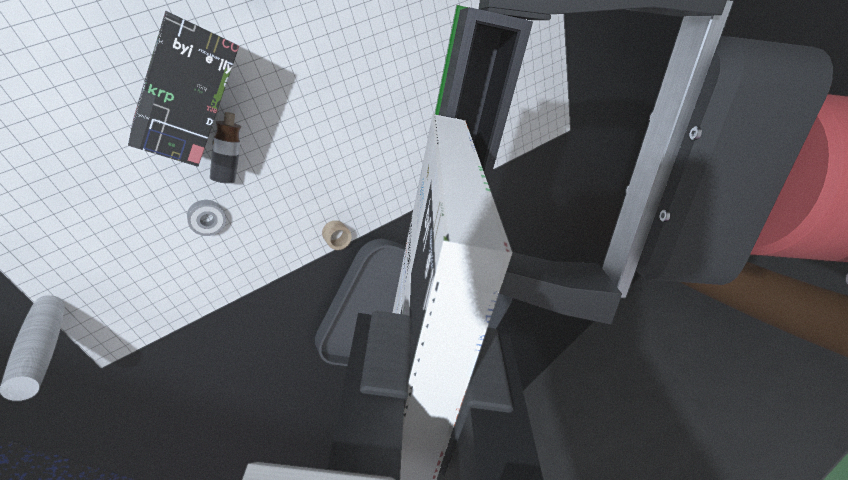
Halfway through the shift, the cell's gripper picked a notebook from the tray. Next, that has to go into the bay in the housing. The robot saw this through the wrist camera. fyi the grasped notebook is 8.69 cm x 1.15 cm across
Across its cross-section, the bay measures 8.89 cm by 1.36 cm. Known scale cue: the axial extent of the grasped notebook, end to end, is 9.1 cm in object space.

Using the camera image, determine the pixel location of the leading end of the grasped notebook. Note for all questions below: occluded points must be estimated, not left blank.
(424, 228)

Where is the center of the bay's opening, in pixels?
(466, 159)

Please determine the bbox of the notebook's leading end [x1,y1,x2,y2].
[392, 114, 465, 317]

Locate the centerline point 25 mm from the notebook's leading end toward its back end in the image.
(424, 261)

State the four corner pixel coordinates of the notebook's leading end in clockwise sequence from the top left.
(432, 114), (465, 120), (418, 317), (392, 313)

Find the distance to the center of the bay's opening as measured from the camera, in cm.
16.7 cm

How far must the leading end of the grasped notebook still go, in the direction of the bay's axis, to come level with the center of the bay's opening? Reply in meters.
0.0026 m

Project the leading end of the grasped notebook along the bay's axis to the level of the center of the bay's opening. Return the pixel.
(424, 225)

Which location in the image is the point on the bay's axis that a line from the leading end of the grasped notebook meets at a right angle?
(467, 160)

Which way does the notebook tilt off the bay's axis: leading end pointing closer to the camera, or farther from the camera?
Closer

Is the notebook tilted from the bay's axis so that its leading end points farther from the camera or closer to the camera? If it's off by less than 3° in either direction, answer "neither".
neither

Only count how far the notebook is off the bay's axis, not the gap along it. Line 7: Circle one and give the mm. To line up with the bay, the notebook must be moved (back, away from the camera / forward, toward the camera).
Forward, toward the camera, 23.6 mm

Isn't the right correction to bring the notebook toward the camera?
Yes

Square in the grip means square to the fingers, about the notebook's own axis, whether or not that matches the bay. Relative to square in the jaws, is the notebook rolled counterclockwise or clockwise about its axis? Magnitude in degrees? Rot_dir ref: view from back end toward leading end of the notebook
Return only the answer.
0°

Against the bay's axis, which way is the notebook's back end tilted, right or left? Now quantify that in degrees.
1° left
